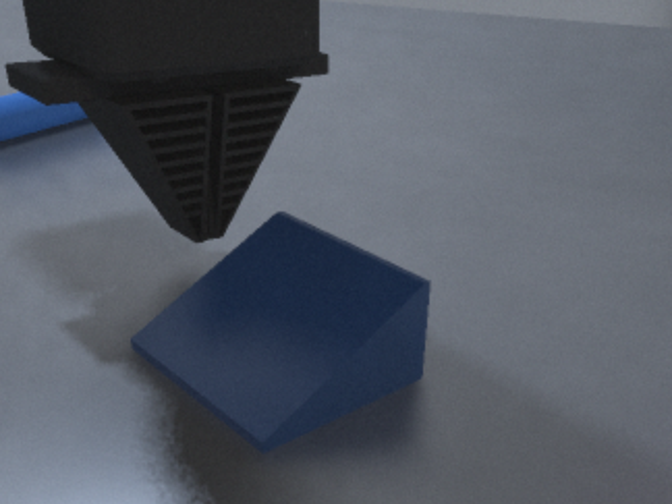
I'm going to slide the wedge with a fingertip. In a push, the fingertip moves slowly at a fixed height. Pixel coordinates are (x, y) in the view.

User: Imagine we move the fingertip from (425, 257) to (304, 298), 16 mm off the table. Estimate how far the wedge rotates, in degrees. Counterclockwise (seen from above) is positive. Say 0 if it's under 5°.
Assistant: 0
